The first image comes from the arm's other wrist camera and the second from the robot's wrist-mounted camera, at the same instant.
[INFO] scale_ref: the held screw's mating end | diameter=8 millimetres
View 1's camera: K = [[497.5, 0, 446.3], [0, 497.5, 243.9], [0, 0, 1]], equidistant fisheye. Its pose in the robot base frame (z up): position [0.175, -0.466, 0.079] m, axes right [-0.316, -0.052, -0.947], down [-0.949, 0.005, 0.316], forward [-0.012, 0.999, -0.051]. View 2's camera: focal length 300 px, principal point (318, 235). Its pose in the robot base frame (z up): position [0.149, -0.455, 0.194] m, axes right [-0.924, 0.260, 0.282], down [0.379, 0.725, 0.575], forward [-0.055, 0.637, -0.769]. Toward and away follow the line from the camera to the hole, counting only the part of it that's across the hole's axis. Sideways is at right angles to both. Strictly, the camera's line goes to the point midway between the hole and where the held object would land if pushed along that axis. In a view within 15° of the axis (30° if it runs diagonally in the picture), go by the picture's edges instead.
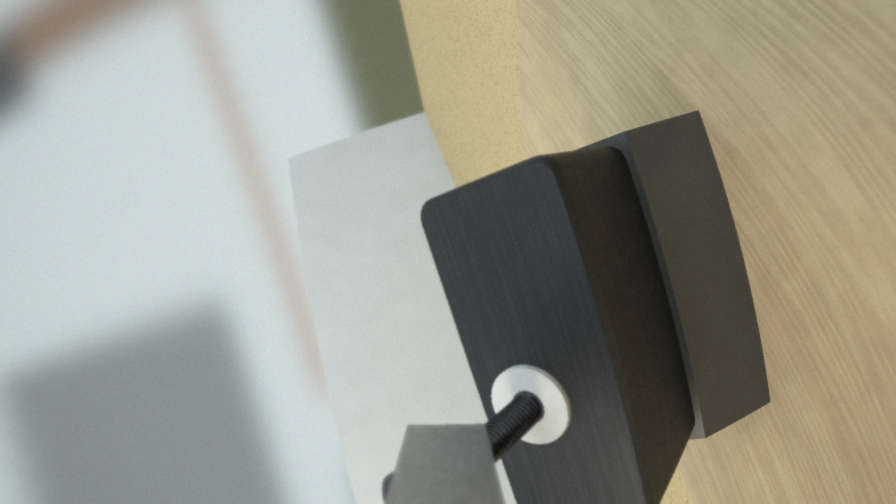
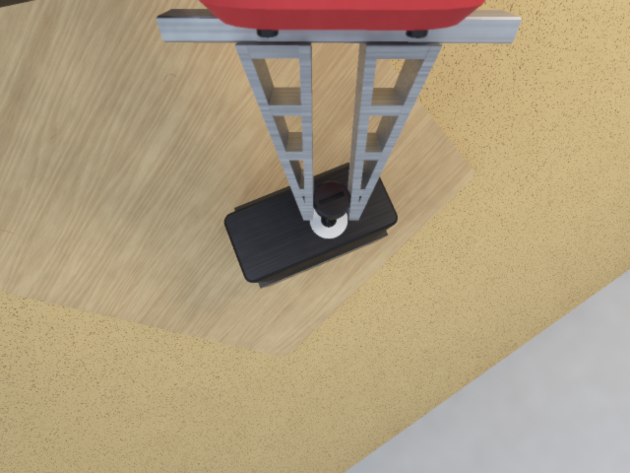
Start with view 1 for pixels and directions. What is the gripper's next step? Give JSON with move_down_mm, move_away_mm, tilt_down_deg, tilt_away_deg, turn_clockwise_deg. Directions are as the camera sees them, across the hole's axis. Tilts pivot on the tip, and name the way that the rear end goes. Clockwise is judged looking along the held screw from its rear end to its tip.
{"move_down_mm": -0.2, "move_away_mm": 0.0, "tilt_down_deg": 0, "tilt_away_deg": 1, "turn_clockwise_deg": 0}
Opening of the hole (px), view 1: (528, 407)
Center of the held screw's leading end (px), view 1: (528, 407)
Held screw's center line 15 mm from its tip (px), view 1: (493, 440)
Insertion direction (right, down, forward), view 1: [0.61, -0.21, 0.76]
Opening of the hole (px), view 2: (328, 219)
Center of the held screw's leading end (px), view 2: (328, 219)
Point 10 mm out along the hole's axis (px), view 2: (329, 215)
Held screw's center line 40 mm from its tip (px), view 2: (331, 199)
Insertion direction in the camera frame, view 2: [0.00, 0.14, 0.99]
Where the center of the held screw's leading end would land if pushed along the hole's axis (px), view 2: (328, 219)
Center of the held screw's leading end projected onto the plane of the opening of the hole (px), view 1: (528, 407)

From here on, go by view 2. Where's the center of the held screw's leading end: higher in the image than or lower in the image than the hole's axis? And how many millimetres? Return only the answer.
Higher, 0.2 mm
